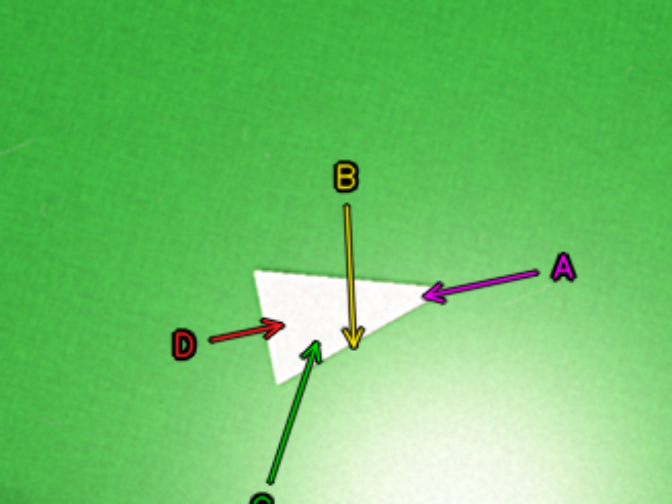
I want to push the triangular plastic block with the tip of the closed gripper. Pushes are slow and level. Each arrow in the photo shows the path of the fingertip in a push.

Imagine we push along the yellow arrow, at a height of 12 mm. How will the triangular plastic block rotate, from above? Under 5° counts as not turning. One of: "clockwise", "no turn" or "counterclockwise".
clockwise
